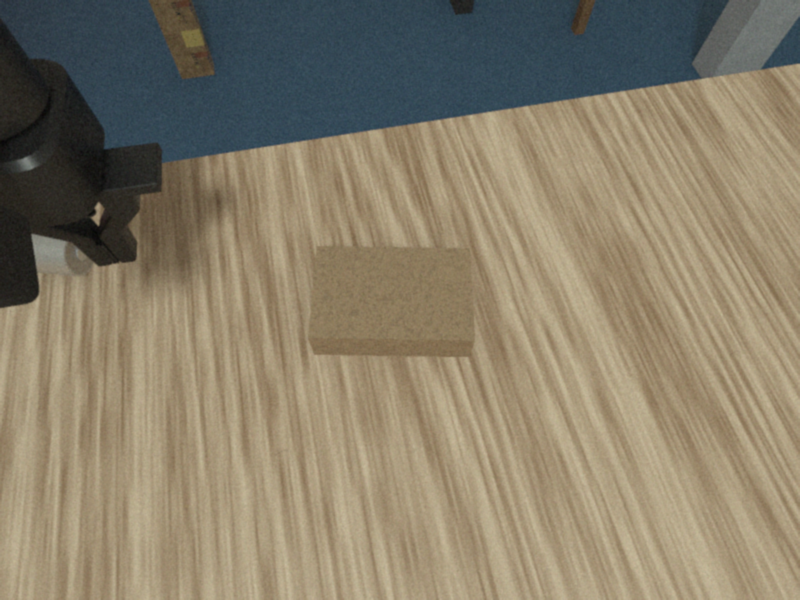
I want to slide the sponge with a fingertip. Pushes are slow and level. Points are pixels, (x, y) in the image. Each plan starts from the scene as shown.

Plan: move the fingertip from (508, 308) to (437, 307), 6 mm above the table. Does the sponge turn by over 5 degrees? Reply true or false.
false

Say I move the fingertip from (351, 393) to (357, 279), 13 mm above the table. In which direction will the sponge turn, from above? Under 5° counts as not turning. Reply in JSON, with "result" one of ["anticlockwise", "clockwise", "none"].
{"result": "clockwise"}

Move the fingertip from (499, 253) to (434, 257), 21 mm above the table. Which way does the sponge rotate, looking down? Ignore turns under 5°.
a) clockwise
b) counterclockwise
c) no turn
b
